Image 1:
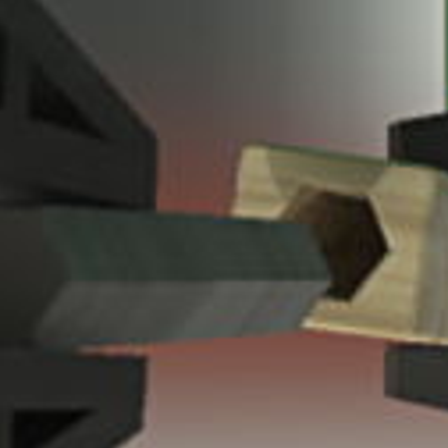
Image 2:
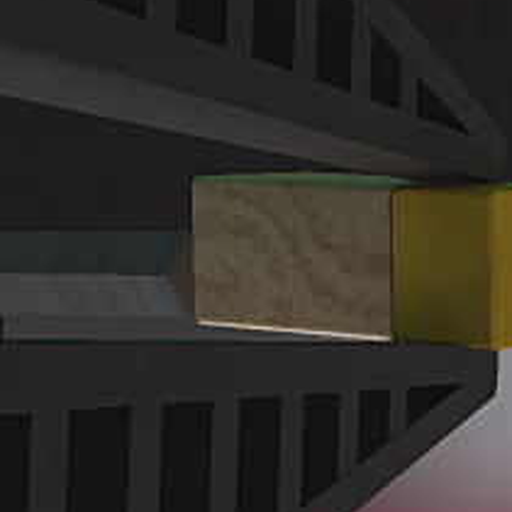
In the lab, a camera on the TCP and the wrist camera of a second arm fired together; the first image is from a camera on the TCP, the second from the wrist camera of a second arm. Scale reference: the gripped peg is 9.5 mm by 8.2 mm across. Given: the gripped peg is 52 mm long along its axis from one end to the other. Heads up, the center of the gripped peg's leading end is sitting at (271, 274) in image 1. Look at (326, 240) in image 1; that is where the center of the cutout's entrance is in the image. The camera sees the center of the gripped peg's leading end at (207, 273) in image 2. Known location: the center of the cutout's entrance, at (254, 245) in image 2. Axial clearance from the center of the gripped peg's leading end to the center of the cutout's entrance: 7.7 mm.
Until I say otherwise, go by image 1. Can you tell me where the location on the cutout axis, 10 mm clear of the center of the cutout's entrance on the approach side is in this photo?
(293, 232)
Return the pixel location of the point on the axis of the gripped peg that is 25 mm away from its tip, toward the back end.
(157, 274)
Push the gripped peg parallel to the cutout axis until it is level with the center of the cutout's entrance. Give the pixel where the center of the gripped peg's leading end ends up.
(298, 278)
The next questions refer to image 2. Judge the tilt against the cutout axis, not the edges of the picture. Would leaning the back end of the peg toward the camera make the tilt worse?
No
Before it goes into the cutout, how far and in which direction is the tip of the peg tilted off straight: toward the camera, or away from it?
2° toward the camera
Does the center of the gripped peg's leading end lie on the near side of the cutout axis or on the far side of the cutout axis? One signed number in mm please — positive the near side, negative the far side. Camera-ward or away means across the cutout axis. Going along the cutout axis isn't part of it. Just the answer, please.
-2
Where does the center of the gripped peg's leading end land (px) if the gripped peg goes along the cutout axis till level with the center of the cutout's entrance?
(269, 278)
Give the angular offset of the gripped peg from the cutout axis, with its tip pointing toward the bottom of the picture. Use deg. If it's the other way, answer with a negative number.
-3
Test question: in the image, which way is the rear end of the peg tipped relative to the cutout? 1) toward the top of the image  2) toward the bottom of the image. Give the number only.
2
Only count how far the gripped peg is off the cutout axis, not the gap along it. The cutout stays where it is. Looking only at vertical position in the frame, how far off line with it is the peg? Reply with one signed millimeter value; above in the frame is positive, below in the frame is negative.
-3 mm
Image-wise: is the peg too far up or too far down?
Too far down
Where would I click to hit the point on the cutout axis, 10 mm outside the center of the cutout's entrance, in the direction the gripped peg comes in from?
(174, 240)
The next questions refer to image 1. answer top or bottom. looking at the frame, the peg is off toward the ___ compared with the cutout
bottom
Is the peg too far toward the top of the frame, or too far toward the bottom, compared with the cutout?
Too far toward the bottom
